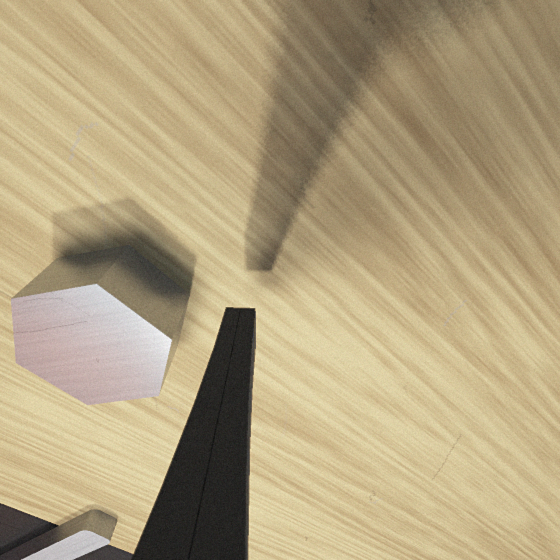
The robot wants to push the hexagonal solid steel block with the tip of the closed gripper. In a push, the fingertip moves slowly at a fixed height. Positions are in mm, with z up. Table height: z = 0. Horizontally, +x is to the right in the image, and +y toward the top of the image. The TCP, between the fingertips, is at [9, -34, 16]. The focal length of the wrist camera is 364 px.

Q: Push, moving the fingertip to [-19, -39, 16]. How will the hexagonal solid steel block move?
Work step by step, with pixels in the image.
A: The push goes from [242, 321] to [136, 335].
In the image, it goes mostly left.
The center of mass is at [107, 327]. Projected to the push's height, it's at [99, 340].
The push's line passes through the center of mass.
Pushing left, through the center of mass, slides it with almost no turn.
Answer: It slides along with almost no turn.

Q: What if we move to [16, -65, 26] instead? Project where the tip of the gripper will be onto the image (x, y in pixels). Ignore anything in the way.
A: [269, 432]

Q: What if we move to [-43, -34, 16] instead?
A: [41, 318]
